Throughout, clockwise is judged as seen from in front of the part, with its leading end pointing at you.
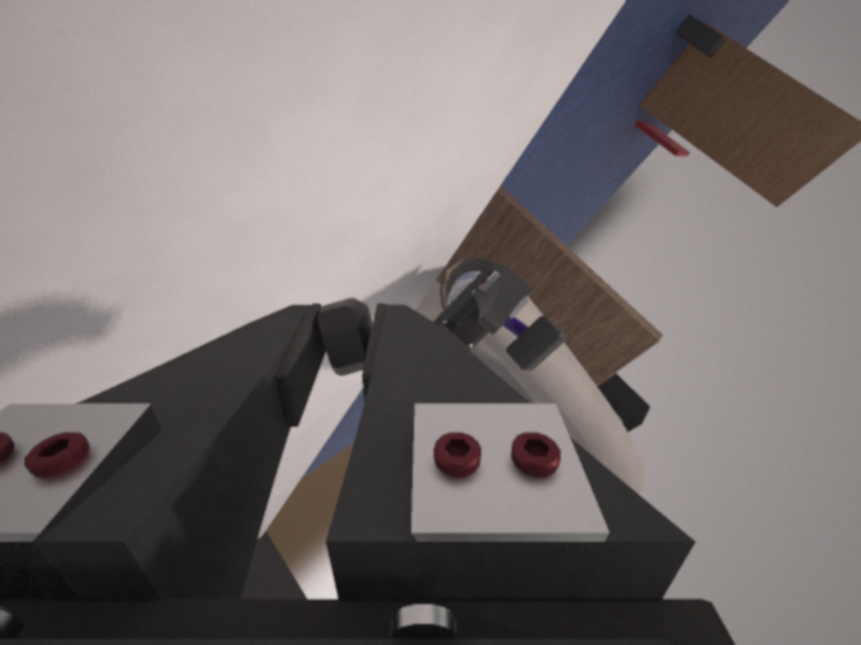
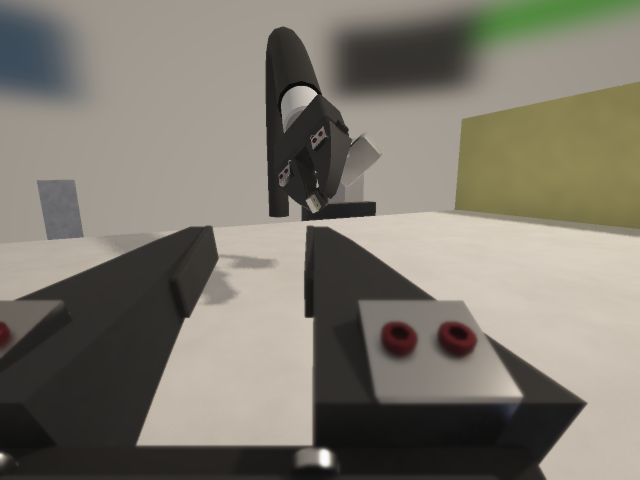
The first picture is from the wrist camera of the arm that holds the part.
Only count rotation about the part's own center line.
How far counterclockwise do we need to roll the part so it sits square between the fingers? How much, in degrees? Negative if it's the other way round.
16.1
